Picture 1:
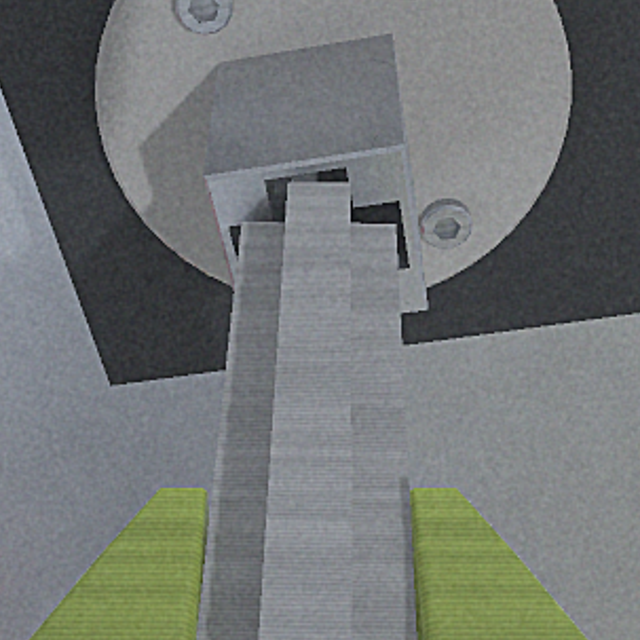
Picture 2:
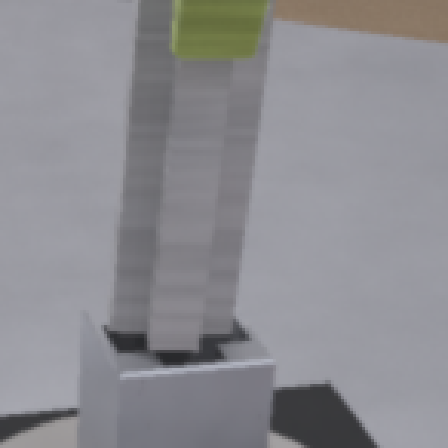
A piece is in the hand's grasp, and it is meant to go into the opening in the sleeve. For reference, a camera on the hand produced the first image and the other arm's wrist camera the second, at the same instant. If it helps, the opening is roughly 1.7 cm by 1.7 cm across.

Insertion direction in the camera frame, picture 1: [0.01, -0.65, 0.76]
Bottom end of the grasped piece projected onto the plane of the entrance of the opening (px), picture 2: [167, 333]
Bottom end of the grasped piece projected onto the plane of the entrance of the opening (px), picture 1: [318, 239]
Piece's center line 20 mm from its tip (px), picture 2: [185, 165]
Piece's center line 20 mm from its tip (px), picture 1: [314, 383]
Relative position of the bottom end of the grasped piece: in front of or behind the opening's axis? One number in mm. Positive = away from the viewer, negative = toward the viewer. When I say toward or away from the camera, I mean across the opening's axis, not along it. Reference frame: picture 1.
-1.0
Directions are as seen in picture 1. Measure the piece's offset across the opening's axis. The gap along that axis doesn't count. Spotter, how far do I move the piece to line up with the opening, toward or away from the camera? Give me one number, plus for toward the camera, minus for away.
-1.0 mm
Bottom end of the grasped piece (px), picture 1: [318, 247]
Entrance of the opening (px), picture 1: [320, 247]
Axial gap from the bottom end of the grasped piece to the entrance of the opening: 1.5 mm
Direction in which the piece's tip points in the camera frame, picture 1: [0.02, -0.68, 0.73]
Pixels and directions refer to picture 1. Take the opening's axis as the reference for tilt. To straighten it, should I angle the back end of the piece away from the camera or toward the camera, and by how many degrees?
Toward the camera, 2 degrees
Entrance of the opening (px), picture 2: [175, 333]
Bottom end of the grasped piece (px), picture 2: [168, 322]
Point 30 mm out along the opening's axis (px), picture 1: [320, 452]
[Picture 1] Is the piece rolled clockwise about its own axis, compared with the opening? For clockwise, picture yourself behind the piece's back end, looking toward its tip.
Yes
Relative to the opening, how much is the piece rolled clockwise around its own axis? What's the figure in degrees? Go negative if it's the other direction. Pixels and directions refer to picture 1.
10
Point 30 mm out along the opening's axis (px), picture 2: [191, 91]
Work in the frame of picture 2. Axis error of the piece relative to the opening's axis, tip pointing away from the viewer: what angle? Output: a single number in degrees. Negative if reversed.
1
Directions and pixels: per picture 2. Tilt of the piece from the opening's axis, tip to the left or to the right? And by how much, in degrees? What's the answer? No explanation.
Left, 2°
